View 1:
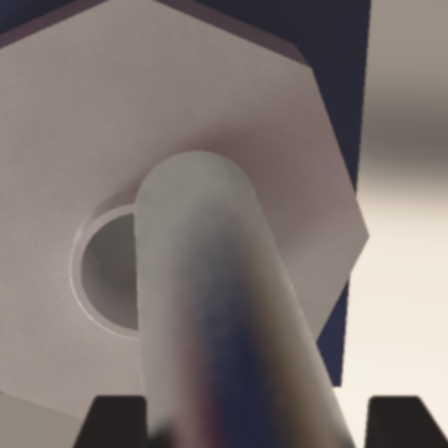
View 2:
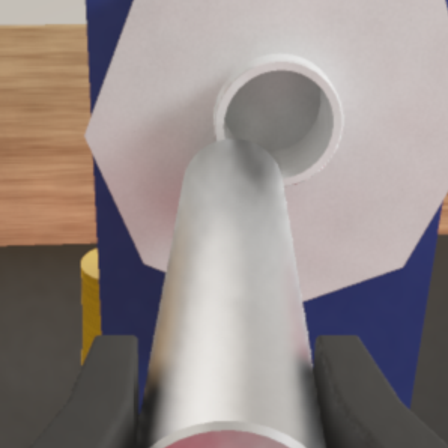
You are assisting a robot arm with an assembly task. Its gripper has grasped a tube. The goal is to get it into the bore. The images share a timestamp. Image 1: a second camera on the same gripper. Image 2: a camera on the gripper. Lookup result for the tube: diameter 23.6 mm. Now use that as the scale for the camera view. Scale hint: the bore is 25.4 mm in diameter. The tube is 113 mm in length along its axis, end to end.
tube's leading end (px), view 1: [196, 212]
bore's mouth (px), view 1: [144, 273]
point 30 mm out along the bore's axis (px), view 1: [142, 338]
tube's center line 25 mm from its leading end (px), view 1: [206, 259]
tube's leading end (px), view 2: [232, 188]
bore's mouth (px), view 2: [278, 126]
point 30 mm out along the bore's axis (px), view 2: [290, 164]
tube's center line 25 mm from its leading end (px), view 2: [232, 226]
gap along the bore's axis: 4 mm
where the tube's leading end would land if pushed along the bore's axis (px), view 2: [232, 183]
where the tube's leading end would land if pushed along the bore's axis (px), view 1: [195, 206]
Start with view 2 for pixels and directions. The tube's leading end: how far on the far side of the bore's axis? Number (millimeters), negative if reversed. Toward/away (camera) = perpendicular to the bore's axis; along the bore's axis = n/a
+11
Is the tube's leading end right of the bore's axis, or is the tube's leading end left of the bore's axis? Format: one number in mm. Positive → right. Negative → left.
-13
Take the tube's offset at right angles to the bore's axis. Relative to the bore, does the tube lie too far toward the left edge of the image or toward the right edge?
It lies too far toward the left edge.
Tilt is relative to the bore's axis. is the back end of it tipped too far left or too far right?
left
